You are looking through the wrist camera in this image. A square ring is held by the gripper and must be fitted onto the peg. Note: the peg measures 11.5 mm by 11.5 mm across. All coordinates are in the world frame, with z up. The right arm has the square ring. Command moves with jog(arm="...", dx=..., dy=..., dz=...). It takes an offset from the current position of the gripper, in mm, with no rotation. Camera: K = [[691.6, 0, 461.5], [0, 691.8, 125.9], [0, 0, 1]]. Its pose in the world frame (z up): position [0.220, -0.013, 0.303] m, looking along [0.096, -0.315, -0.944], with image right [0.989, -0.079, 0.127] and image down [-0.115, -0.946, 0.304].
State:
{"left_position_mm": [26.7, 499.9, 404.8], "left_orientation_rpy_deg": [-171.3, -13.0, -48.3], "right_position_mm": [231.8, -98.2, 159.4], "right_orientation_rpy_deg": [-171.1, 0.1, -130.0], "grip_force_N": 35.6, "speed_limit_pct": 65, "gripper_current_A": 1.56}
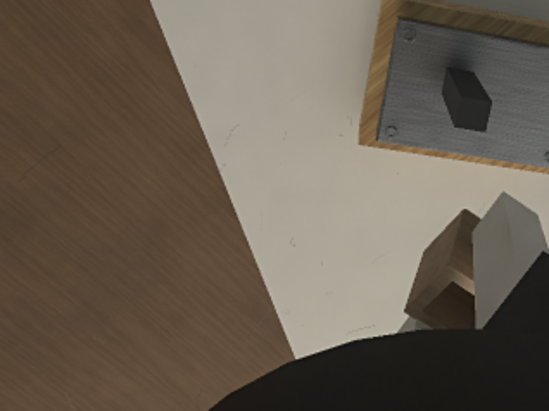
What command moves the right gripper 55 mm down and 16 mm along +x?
jog(arm="right", dx=16.0, dy=0.0, dz=-55.0)
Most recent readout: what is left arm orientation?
[-171.3, -13.0, -48.3]
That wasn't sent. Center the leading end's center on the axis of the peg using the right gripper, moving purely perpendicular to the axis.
jog(arm="right", dx=12.3, dy=9.6, dz=0.0)
